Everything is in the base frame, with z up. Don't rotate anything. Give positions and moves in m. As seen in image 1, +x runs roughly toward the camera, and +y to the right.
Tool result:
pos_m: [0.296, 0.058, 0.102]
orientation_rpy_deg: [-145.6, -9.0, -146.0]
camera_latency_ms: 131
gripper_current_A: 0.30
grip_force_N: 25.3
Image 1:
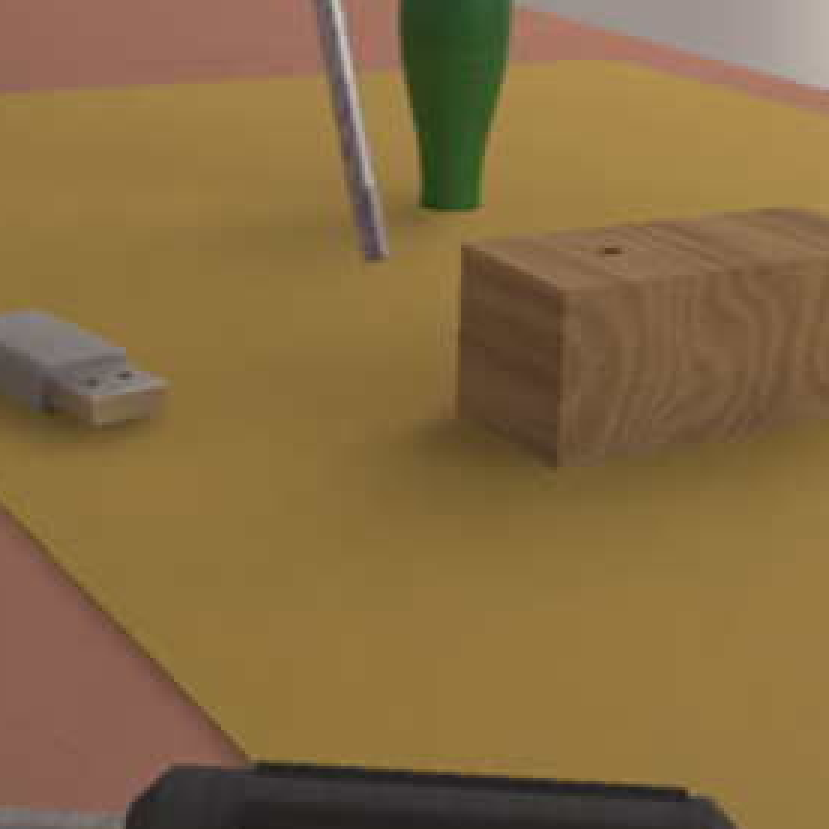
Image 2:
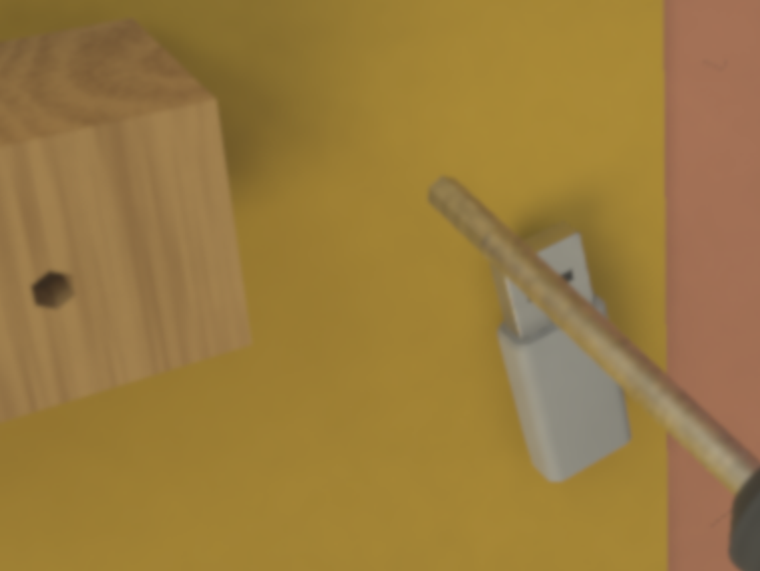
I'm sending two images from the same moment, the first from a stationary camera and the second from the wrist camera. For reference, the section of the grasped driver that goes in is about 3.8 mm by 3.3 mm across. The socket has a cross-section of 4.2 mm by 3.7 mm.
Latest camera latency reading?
131 ms
